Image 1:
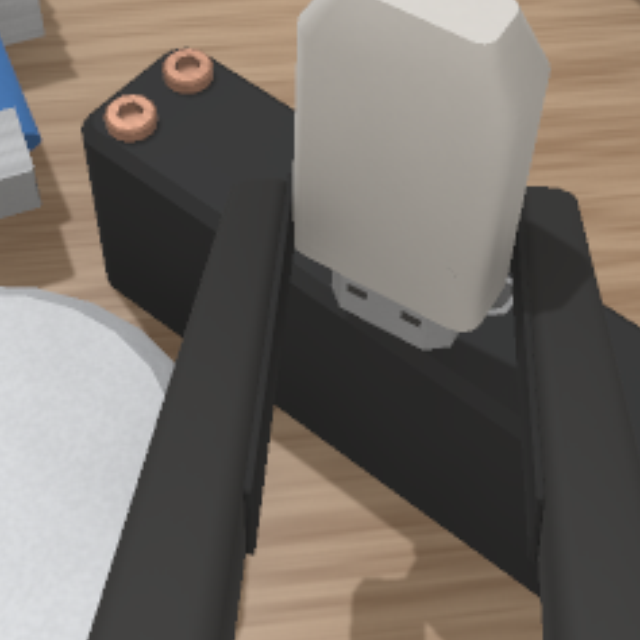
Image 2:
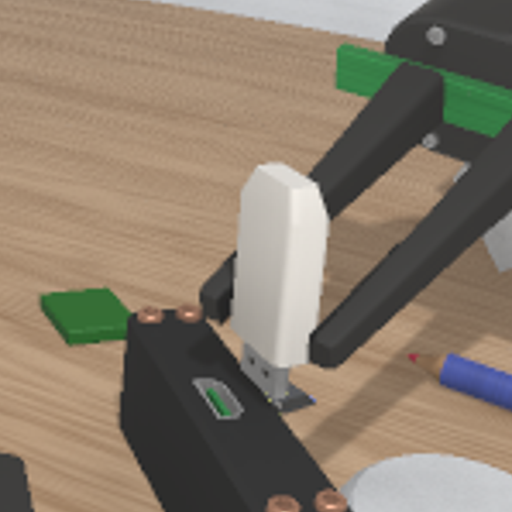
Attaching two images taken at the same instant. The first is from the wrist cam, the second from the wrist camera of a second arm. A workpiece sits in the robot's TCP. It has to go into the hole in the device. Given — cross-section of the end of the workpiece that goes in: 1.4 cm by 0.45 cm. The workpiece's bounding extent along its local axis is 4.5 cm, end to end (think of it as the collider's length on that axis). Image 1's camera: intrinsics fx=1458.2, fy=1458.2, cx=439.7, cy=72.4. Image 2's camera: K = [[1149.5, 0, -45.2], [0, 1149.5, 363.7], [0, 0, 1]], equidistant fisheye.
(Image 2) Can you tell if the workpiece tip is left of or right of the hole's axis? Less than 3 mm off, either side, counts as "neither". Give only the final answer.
right
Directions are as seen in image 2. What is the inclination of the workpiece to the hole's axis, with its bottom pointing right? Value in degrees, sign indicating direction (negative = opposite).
2
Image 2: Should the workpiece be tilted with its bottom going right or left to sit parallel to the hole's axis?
left
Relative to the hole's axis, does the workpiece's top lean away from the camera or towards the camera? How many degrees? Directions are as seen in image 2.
towards, 1°
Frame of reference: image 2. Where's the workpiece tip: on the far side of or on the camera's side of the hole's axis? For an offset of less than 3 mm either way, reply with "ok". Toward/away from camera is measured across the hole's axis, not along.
far side
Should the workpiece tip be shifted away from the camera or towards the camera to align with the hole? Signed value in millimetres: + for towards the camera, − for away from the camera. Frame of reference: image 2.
4.0
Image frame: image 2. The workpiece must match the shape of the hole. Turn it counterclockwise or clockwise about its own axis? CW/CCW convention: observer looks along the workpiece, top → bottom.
clockwise
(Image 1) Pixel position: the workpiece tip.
[392, 314]
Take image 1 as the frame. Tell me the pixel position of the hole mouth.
[449, 269]
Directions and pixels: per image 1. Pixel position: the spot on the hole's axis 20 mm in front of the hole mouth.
[464, 151]
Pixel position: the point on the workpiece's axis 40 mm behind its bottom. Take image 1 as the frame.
[424, 37]
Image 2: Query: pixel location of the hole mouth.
[219, 398]
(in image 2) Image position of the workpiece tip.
[265, 383]
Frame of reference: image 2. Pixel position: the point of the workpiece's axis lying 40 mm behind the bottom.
[284, 201]
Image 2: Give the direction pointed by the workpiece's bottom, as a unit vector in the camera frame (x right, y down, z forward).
[0.03, 0.88, 0.48]
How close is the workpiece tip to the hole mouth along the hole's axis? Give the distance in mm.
2.8 mm
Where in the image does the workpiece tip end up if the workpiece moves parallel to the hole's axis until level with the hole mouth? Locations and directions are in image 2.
[264, 395]
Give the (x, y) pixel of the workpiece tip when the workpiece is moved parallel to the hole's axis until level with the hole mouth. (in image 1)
[390, 328]
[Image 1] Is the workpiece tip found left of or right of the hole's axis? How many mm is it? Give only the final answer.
left, 5.5 mm
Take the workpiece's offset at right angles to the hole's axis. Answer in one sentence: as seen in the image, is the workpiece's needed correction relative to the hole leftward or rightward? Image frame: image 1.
Its needed correction is rightward.
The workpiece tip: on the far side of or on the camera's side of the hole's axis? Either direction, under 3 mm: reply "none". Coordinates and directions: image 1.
camera's side
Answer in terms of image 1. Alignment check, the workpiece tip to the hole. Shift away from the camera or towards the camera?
away
